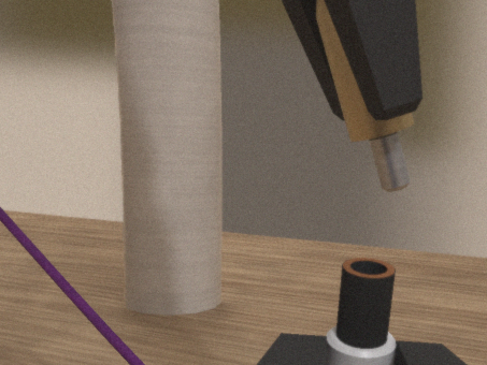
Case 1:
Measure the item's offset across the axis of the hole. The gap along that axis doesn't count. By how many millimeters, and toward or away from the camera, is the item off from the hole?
22.4 mm away from the camera.
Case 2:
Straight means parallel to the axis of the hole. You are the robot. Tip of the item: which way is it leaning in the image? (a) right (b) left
a
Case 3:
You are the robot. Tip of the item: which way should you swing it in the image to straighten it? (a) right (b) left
b
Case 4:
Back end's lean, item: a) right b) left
b
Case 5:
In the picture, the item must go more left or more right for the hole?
More left
